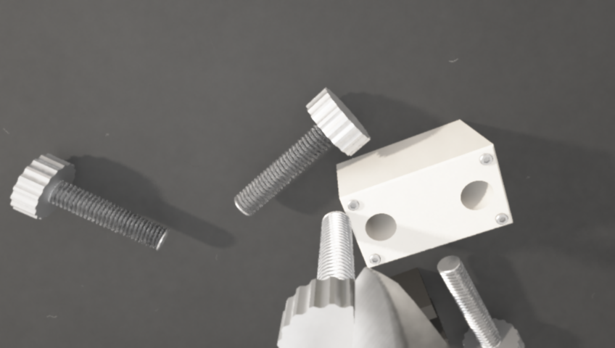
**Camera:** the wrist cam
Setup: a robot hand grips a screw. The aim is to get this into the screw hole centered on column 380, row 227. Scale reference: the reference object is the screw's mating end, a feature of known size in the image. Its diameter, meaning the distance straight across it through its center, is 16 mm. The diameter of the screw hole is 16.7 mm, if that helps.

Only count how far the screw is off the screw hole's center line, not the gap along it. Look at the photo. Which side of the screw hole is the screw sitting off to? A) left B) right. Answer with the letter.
A
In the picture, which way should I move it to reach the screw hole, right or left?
right
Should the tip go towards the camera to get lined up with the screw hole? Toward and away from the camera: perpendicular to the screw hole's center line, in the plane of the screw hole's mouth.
no
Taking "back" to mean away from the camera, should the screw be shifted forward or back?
back
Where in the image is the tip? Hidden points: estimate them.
(336,223)
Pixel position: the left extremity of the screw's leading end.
(322,225)
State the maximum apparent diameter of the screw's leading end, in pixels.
28 px
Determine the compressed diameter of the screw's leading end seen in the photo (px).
24 px
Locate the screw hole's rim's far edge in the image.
(383,240)
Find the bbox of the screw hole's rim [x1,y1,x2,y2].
[365, 213, 396, 241]
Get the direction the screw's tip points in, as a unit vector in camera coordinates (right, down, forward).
[0.07, -0.38, 0.92]
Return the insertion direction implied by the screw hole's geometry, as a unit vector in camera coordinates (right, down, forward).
[0.03, -0.36, 0.93]
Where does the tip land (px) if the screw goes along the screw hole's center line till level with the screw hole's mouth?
(336,222)
